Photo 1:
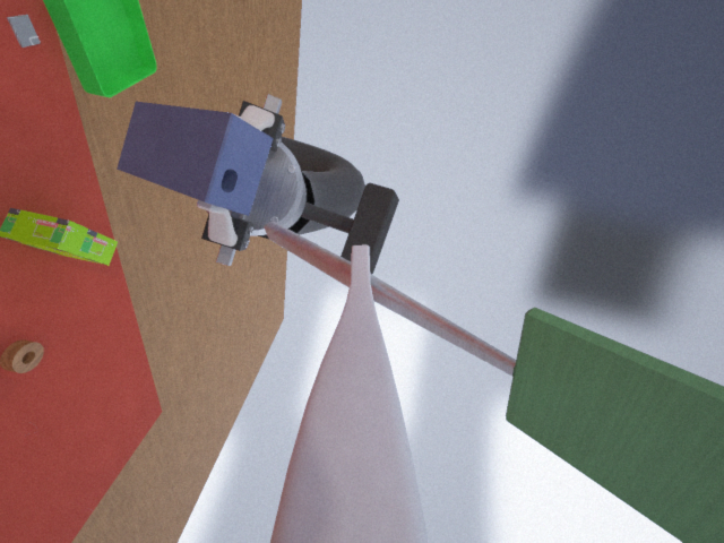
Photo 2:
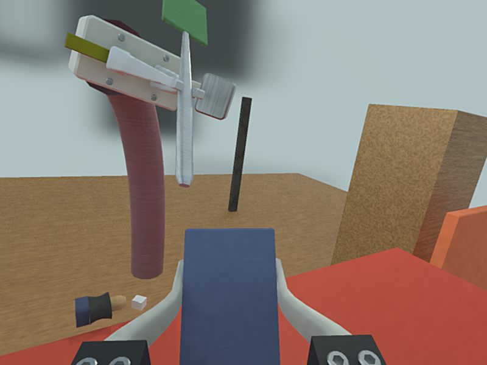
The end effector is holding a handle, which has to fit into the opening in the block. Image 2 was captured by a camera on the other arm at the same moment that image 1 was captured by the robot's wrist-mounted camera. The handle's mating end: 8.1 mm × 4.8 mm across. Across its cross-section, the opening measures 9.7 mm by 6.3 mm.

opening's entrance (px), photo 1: (229, 180)
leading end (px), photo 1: (268, 228)
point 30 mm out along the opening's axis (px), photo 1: (279, 195)
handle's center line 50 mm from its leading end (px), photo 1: (344, 272)
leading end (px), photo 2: (184, 185)
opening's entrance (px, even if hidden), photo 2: (215, 232)
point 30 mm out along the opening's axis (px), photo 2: (216, 168)
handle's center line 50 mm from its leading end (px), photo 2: (185, 99)
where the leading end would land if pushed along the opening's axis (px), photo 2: (182, 229)
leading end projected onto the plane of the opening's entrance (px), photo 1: (239, 217)

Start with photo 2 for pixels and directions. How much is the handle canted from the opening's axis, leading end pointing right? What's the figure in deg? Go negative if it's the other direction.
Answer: 2

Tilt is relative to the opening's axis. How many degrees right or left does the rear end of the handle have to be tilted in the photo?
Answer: 2° right.

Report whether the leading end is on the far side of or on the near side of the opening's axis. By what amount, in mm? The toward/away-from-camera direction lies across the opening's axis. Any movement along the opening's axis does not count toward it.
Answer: near side, 8.1 mm

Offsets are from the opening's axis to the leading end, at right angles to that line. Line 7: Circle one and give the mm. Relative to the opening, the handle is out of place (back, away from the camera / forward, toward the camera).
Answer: Forward, toward the camera, 8.1 mm

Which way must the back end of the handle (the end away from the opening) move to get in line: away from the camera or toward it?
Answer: Toward it

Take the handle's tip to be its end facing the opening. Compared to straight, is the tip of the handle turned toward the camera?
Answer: Yes

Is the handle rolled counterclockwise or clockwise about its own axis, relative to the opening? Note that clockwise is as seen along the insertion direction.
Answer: counterclockwise

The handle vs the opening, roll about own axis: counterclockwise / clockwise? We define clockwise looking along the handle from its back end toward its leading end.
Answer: counterclockwise

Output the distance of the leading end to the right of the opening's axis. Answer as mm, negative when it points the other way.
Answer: -14.0

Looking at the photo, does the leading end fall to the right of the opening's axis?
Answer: no

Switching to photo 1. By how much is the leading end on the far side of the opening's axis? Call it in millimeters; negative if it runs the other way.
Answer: 9.5

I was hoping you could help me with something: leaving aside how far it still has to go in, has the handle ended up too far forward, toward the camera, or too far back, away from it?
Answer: back
